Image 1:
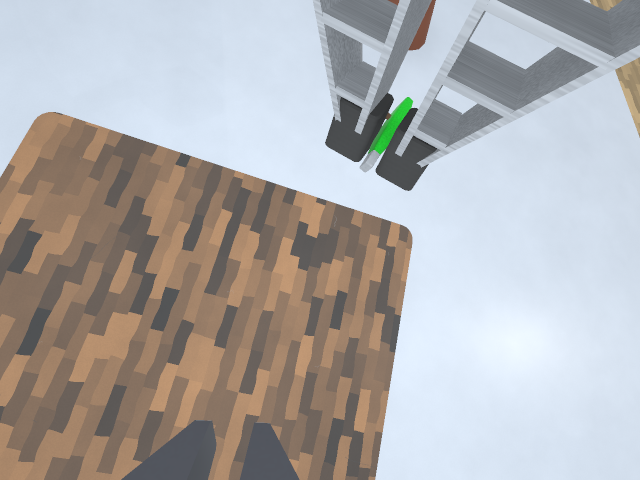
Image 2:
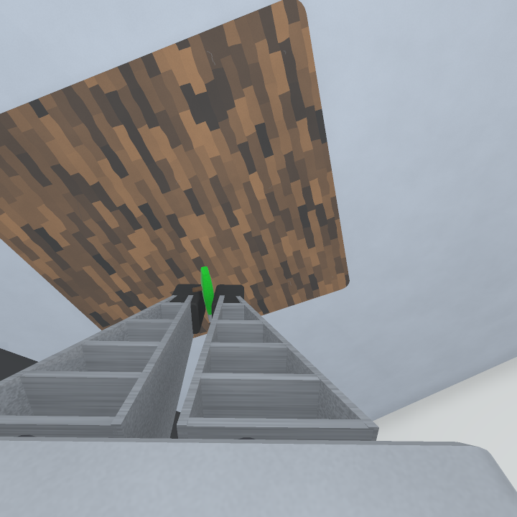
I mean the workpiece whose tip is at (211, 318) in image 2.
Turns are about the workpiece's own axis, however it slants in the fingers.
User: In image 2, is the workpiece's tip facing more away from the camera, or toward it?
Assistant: away
